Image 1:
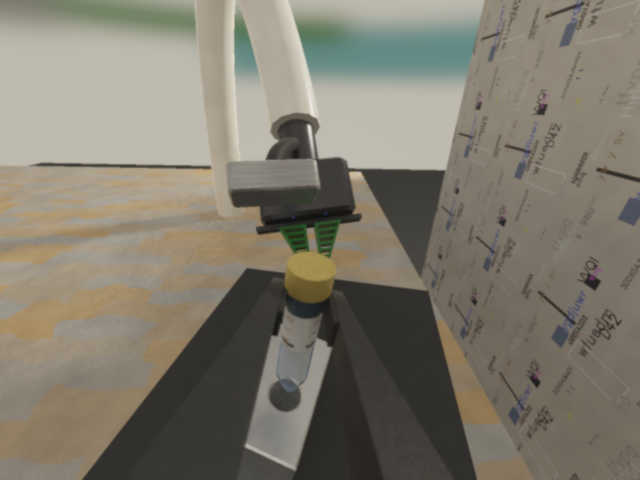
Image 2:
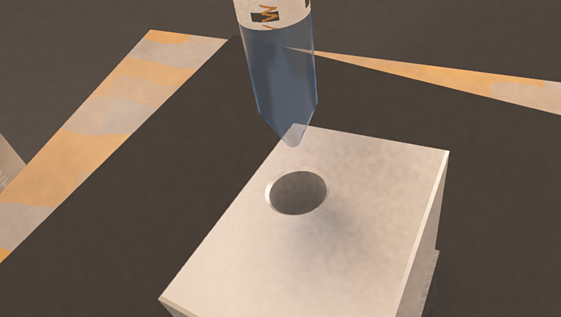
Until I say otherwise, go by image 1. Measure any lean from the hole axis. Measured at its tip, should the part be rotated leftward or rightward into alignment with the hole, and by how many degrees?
Leftward, 4.6°

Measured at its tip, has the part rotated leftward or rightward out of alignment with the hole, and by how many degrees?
Rightward, 4.6°

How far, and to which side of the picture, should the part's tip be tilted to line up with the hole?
4.6° to the left

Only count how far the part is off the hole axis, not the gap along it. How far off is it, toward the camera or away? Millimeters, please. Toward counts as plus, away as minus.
+6.6 mm

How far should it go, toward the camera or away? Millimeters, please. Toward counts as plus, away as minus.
-6.6 mm
